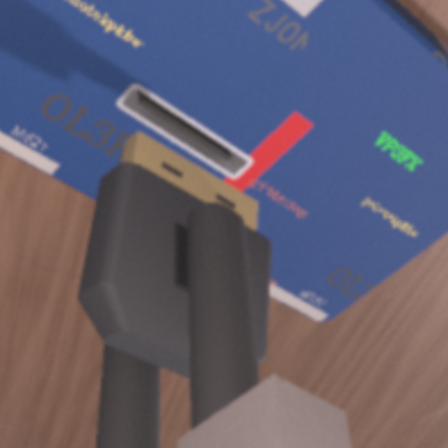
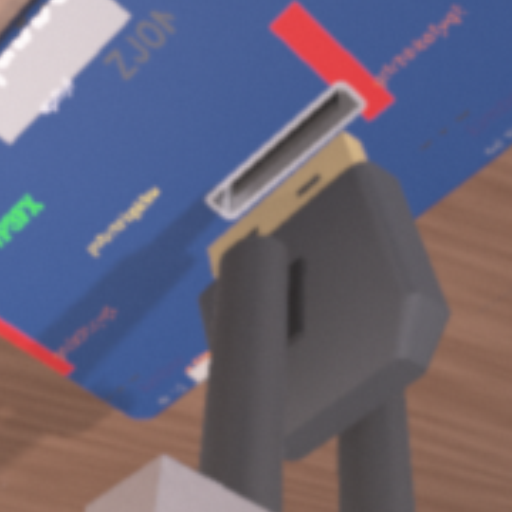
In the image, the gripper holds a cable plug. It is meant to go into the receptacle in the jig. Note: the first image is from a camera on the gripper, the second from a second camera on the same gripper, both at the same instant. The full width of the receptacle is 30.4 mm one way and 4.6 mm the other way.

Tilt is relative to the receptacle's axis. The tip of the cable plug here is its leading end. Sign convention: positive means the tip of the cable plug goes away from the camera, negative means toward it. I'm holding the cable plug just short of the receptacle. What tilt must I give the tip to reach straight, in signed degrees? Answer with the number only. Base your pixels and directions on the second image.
12
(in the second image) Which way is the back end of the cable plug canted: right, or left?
It's canted right.
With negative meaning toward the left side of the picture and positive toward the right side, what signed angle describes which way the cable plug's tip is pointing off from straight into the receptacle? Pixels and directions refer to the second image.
-13°
